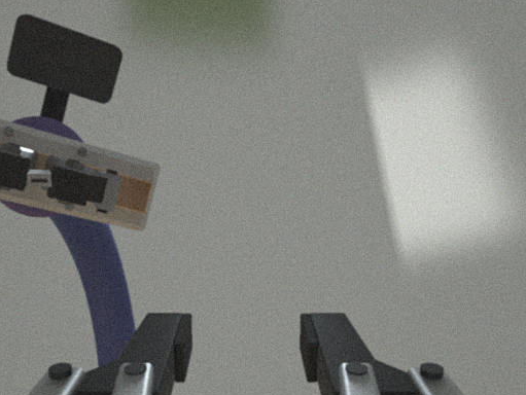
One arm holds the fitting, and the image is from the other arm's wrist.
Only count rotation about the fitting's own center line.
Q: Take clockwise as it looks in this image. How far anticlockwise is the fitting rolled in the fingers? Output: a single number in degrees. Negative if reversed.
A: 14

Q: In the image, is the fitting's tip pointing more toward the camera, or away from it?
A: toward
